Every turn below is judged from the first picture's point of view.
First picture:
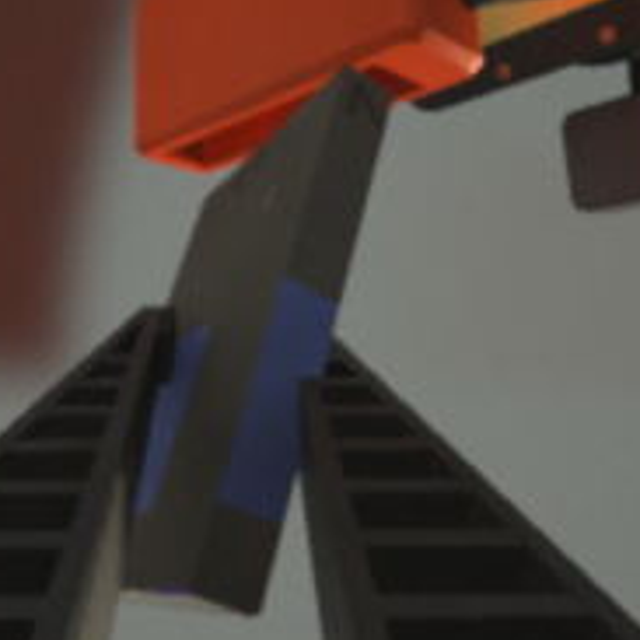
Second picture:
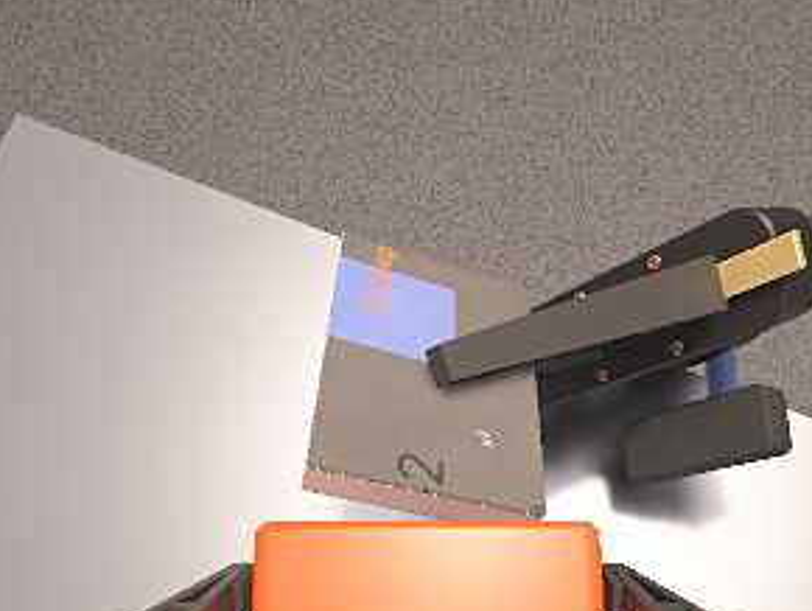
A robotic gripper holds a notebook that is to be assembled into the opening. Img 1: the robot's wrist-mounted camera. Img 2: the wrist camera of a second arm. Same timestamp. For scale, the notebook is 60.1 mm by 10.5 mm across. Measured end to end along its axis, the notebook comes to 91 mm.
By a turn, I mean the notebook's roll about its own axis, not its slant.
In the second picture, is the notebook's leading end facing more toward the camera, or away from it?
Toward
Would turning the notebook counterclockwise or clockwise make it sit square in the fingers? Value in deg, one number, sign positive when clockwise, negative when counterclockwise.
-27
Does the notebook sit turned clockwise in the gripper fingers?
Yes
